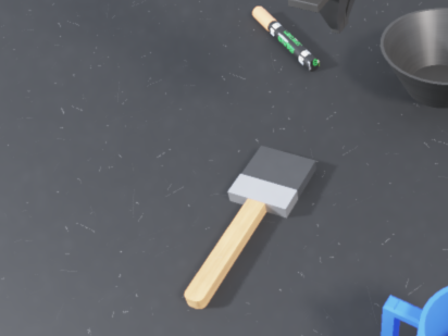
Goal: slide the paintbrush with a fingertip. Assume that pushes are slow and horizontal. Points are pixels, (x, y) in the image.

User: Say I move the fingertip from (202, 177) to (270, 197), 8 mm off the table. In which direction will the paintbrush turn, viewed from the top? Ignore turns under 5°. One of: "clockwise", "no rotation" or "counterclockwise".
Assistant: clockwise
